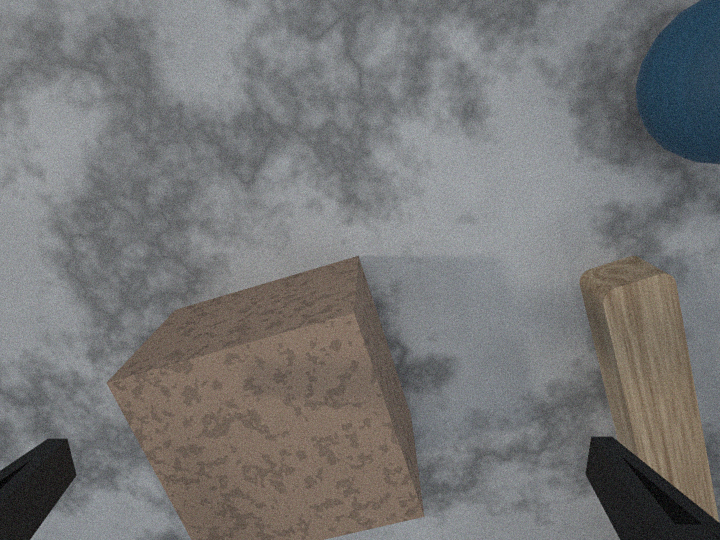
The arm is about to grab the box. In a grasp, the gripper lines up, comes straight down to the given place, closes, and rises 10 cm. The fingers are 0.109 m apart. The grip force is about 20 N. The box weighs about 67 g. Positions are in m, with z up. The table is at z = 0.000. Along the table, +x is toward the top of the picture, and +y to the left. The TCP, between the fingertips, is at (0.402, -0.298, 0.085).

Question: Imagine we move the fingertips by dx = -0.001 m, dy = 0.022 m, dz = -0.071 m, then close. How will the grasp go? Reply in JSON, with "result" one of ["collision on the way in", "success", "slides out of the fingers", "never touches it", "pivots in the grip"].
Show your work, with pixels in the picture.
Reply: Open fingertips: (125, 321) and (436, 318)
Their height above the table: 0.015 m
Way in: clear.
The fingers overlap it by 0.037 m from their tips.
Width at the pads: 0.076 m
Once gripped, the pads press on it about 5° from head-on.
Weight: about 67 g
Center of mass: (286, 402), 0.029 m horizontally from the middle of where it's gripped
The pads can hold that.
Answer: {"result": "success"}
